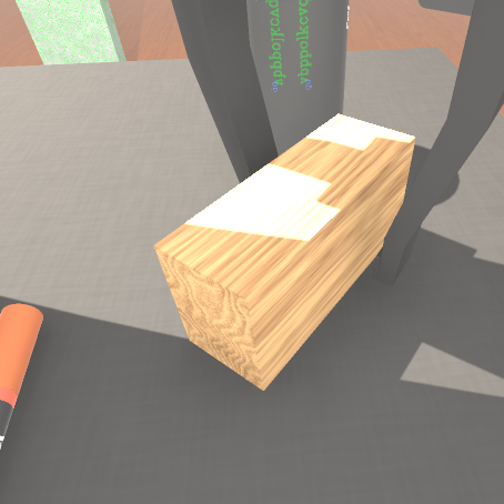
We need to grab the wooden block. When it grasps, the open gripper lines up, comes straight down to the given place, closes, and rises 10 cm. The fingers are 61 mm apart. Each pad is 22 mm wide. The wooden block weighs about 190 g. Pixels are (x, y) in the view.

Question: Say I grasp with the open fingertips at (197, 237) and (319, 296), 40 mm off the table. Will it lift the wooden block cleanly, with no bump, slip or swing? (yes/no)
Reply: yes
